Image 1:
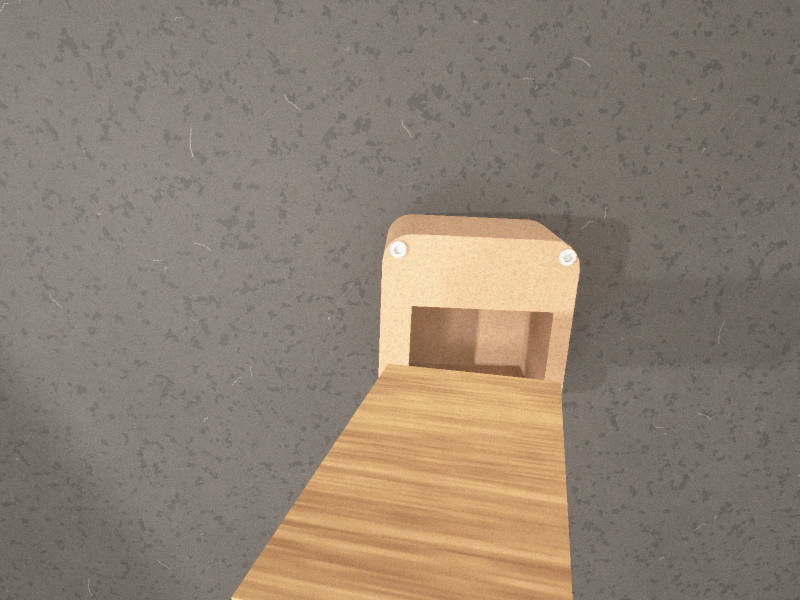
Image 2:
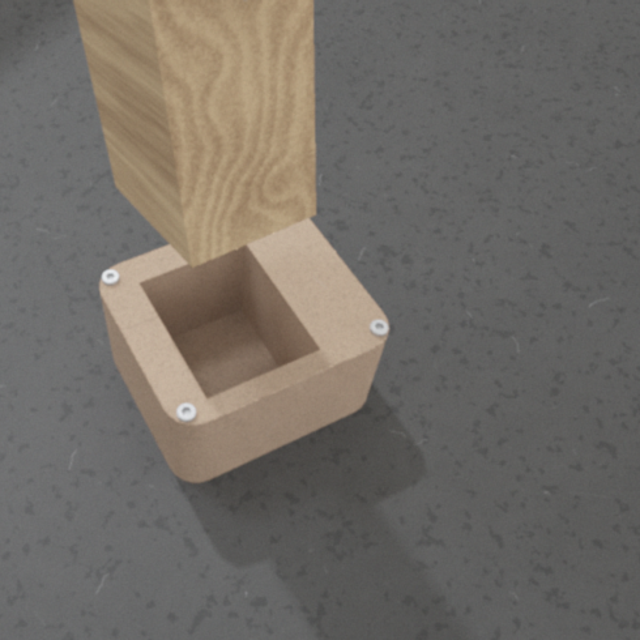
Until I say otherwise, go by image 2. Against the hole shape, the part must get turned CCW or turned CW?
CW

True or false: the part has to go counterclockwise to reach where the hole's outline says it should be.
False.

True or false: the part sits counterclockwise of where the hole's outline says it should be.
True.

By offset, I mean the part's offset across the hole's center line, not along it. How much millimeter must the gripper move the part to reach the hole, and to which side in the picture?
5.4 mm to the right

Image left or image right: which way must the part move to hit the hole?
Image right

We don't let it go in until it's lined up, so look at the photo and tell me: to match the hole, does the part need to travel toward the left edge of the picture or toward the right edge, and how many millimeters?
Toward the right edge, 5.4 mm

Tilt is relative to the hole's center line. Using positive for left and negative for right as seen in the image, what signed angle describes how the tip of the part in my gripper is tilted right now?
-6°

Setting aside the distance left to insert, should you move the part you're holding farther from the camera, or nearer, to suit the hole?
Nearer

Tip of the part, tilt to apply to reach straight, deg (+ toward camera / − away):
-12°
